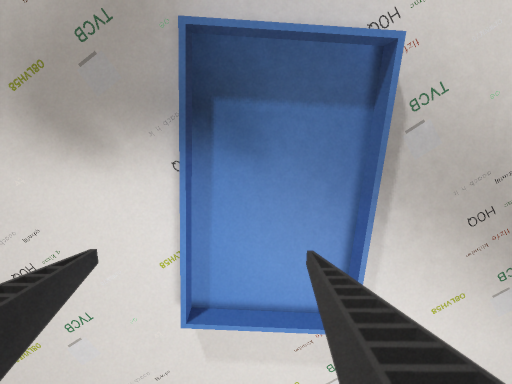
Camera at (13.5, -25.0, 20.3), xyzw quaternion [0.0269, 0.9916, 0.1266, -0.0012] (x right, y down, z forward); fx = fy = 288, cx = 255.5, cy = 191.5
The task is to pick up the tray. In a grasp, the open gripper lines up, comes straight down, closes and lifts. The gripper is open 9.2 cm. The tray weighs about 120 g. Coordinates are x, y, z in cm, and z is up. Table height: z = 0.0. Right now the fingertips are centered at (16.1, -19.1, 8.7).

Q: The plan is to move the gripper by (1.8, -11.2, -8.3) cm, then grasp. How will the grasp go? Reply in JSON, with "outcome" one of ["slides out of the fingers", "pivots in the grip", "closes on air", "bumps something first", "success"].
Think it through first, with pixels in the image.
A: Open fingertips: (103, 30) and (251, 32)
Their height above the table: 0.5 cm
Way in: a finger hits the tray at (256, 20).
Answer: {"outcome": "bumps something first"}

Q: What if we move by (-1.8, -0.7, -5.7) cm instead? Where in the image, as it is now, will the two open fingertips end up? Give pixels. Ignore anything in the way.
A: (171, 201) and (318, 203)

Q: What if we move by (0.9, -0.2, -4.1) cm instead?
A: (119, 220) and (278, 221)

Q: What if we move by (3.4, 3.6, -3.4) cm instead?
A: (82, 287) and (239, 288)

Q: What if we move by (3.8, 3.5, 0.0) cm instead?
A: (32, 328) and (227, 329)

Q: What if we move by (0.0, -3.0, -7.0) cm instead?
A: (145, 162) and (286, 164)

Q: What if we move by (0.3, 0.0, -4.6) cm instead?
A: (132, 219) and (287, 221)

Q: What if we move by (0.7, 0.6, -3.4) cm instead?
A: (118, 237) and (282, 239)
